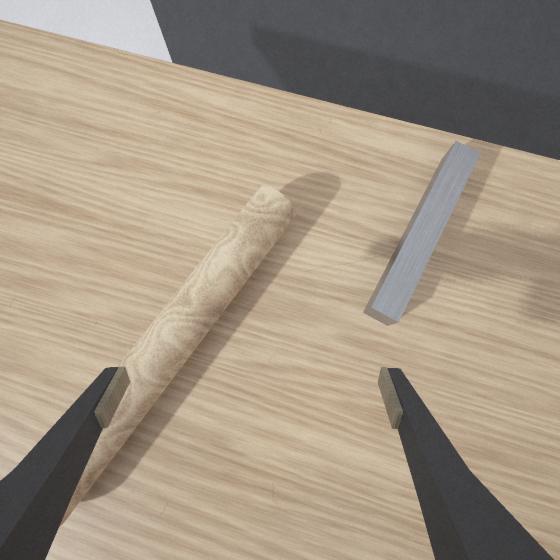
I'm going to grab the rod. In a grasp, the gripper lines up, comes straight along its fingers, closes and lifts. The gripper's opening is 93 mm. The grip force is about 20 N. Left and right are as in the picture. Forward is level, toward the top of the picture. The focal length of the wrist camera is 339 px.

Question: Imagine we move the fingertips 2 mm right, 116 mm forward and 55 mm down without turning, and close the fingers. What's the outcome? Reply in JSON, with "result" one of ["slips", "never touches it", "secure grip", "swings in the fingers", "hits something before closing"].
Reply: {"result": "never touches it"}

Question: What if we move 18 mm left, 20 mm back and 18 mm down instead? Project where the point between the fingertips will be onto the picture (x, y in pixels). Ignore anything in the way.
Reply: (212, 424)
